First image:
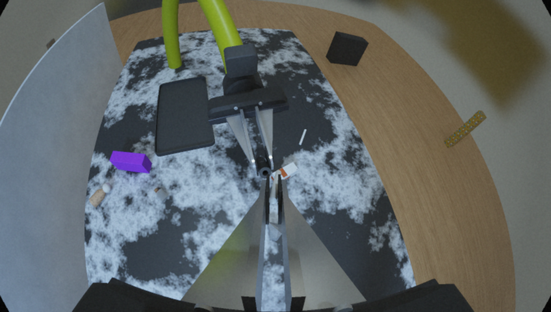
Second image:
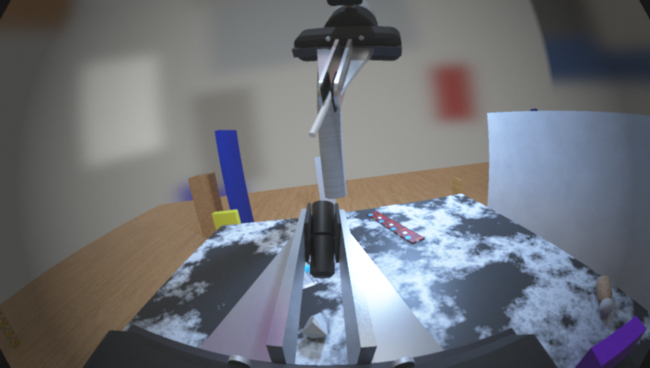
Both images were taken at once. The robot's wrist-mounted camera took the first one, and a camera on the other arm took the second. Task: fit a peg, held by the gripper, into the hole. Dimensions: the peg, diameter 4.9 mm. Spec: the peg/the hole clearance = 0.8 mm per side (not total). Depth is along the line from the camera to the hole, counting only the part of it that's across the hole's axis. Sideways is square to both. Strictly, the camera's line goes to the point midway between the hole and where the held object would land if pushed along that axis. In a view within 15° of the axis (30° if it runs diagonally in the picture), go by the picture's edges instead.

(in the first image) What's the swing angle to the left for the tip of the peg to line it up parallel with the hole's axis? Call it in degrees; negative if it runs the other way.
15
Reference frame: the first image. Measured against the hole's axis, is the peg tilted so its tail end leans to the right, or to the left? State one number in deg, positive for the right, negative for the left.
-15
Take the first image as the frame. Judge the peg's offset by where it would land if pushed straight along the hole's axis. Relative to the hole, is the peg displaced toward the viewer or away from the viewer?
Toward the viewer
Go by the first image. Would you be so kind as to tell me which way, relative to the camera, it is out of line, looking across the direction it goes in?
Toward the camera
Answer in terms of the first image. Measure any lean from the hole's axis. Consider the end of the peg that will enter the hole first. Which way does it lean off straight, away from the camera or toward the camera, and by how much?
Away from the camera, 7°
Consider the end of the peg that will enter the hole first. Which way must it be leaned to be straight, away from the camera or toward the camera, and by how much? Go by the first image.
Toward the camera, 7°
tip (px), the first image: (278, 172)
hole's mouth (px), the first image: (265, 173)
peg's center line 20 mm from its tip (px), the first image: (276, 182)
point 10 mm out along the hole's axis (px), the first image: (266, 176)
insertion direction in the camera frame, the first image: [-0.21, -0.28, 0.94]
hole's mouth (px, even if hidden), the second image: (322, 205)
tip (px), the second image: (312, 135)
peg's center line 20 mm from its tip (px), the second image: (321, 114)
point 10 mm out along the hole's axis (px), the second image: (323, 191)
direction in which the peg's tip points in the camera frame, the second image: [-0.29, 0.83, -0.47]
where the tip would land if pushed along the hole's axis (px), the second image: (309, 192)
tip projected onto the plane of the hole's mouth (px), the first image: (269, 158)
